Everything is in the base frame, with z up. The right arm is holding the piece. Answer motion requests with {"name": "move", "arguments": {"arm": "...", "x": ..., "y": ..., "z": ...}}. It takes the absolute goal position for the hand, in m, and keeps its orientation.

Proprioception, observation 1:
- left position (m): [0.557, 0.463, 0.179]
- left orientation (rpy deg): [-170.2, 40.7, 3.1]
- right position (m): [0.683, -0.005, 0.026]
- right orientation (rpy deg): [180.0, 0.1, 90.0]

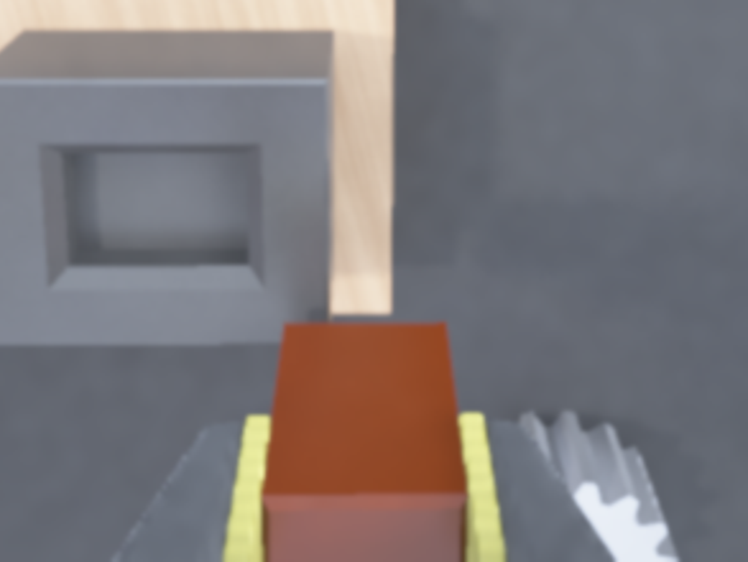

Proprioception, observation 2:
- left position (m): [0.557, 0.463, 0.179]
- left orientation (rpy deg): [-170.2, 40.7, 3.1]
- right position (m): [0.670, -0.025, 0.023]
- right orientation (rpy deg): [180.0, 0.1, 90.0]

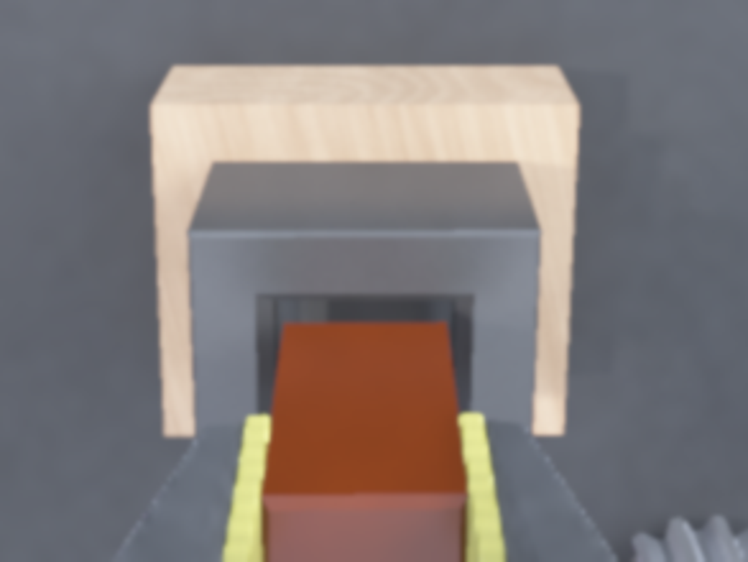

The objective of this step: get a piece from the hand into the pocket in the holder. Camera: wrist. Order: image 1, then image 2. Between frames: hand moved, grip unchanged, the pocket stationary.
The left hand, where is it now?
[0.557, 0.463, 0.179]
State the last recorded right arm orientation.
[180.0, 0.1, 90.0]
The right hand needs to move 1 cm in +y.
{"name": "move", "arguments": {"arm": "right", "x": 0.670, "y": -0.015, "z": 0.023}}
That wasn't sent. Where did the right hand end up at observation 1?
[0.683, -0.005, 0.026]
